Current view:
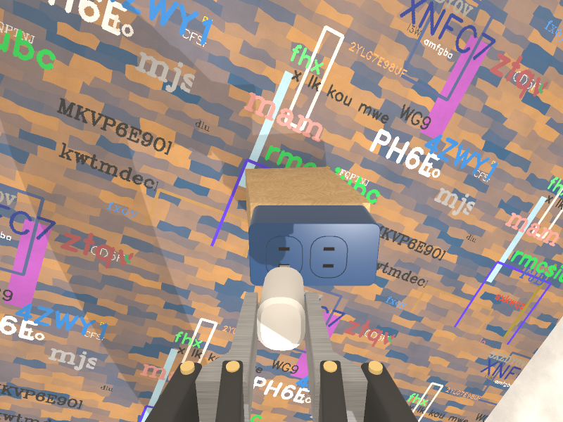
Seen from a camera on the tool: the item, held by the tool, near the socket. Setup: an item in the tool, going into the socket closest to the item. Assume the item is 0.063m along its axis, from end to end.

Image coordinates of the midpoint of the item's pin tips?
(284, 275)

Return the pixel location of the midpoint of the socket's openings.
(284, 257)

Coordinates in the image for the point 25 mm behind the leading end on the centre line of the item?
(283, 292)

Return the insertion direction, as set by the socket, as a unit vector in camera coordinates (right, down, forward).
[0.00, -0.32, 0.95]

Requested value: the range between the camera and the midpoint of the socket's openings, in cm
23.4 cm

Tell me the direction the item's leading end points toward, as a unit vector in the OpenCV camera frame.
[0.04, -0.18, 0.98]

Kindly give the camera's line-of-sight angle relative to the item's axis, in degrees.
21.0

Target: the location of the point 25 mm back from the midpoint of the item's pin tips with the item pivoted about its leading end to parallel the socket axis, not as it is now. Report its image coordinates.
(285, 298)

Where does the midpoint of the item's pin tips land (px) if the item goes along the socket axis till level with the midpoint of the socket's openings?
(284, 262)

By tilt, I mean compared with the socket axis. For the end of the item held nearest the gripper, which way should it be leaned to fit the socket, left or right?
right

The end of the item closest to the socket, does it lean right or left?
It leans right.

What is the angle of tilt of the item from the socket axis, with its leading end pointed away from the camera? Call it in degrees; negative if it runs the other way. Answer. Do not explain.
8.6

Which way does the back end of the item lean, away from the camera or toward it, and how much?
Toward the camera, 8.6 degrees.

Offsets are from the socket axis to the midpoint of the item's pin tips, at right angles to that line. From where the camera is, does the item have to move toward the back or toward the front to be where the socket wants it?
front

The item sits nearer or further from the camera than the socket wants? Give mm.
Further, 3.8 mm.

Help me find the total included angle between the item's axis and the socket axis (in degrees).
8.9
